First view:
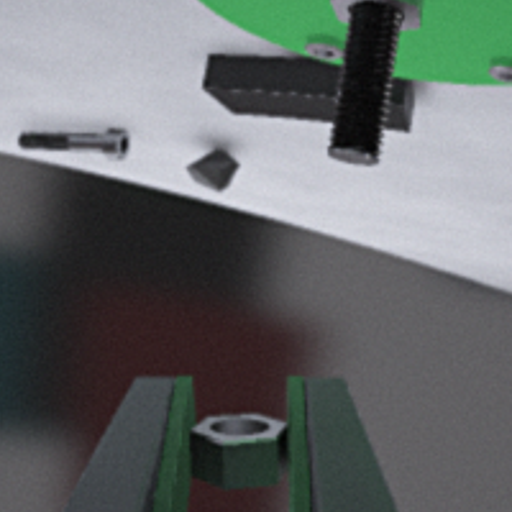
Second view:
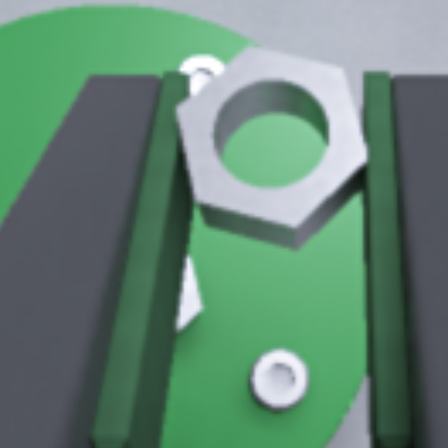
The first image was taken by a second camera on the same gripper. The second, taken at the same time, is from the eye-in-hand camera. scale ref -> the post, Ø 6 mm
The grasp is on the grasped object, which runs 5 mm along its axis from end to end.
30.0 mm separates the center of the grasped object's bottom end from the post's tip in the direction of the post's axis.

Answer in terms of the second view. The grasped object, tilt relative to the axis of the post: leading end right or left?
right
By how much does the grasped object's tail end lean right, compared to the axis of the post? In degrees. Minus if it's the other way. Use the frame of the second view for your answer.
-9.4
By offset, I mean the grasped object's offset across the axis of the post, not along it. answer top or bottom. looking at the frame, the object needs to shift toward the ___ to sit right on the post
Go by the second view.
top
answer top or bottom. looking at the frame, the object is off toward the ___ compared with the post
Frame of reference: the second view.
bottom
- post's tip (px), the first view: [353, 159]
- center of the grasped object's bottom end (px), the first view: [239, 426]
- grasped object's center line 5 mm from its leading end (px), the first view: [240, 470]
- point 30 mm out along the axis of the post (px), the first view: [305, 433]
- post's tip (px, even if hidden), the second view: [149, 251]
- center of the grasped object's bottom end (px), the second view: [275, 163]
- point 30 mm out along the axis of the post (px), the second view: [156, 134]
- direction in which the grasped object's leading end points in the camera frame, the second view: [-0.01, 0.44, 0.90]
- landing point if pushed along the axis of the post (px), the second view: [233, 271]
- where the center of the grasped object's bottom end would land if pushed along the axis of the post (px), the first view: [287, 144]
